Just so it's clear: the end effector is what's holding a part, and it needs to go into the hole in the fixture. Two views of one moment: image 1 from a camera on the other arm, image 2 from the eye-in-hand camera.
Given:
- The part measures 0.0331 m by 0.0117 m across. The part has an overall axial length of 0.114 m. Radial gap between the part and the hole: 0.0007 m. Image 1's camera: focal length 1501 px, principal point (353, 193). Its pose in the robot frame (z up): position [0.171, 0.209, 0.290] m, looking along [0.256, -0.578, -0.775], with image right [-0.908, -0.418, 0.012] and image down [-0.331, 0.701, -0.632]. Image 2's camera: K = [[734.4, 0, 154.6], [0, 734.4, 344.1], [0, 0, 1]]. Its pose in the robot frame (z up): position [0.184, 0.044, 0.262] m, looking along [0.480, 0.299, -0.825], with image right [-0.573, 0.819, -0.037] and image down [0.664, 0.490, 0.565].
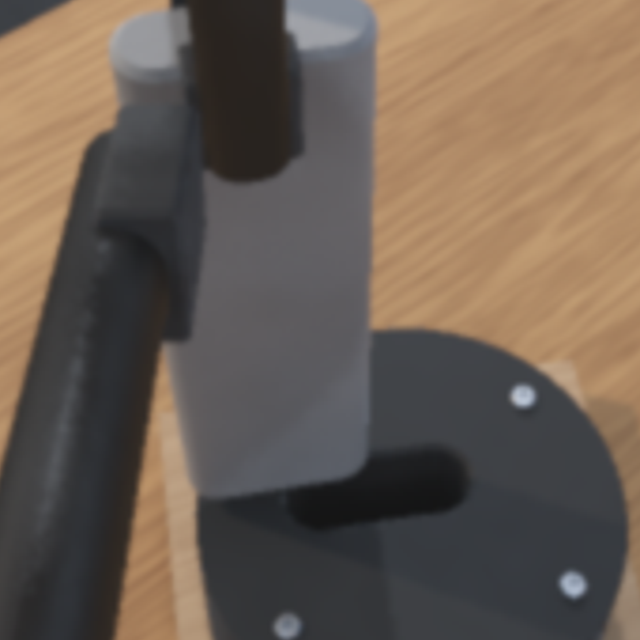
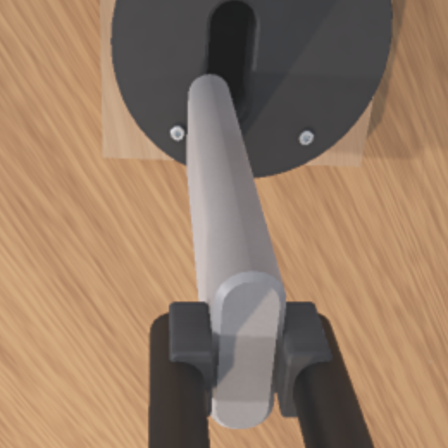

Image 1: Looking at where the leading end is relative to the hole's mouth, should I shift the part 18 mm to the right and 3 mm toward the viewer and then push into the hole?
Not yet. Tilt the part's tail end 2° away from the viewer, pivoting on its leading end. Then make that move, and guide it straight in.
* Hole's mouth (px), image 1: (378, 486)
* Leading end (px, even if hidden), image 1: (277, 462)
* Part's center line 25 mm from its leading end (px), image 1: (272, 393)
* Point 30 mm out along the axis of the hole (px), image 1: (382, 400)
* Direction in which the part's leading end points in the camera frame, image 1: [0.00, 0.60, 0.80]
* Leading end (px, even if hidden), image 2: (207, 130)
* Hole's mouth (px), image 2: (230, 65)
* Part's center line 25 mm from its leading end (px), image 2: (212, 162)
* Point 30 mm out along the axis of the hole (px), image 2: (235, 95)
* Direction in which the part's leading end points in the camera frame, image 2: [0.00, -0.58, 0.82]
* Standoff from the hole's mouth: 4 mm
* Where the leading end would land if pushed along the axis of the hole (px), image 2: (206, 126)
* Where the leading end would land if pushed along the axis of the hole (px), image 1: (278, 472)
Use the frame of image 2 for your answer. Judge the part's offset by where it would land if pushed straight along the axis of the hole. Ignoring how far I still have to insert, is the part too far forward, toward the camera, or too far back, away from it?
It's too far back.
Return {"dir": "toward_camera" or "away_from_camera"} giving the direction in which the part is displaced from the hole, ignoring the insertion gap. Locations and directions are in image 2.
{"dir": "away_from_camera"}
